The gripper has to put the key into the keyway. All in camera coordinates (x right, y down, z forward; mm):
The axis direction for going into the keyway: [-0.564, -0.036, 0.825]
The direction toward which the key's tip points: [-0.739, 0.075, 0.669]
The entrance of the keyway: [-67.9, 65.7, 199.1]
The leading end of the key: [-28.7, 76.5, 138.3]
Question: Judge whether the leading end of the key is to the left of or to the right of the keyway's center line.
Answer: left
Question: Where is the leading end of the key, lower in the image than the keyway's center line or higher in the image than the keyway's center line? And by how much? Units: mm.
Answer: lower, 8.1 mm
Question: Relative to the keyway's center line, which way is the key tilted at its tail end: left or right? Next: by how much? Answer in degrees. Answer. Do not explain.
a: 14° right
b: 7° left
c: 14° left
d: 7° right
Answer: a
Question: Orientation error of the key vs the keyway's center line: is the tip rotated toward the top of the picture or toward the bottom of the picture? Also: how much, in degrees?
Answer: down, 6°
